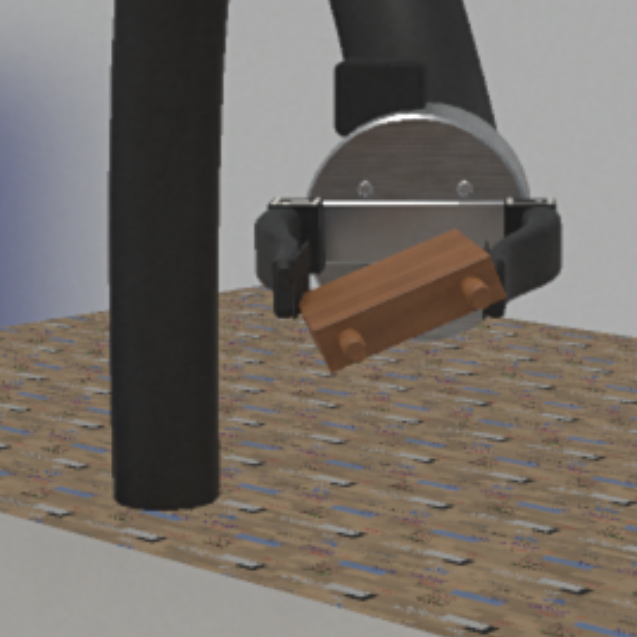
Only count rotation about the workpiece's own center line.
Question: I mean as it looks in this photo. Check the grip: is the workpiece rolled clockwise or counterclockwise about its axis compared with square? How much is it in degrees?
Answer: Counterclockwise, 21°
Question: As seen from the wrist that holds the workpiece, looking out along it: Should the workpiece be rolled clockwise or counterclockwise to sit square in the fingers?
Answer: Counterclockwise
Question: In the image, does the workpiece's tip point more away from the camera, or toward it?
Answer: Toward
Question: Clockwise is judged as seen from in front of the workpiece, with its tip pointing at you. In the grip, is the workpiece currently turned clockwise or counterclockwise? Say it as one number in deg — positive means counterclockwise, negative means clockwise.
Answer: 21
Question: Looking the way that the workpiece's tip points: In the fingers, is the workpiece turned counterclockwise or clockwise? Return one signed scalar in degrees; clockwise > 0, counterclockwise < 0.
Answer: 21
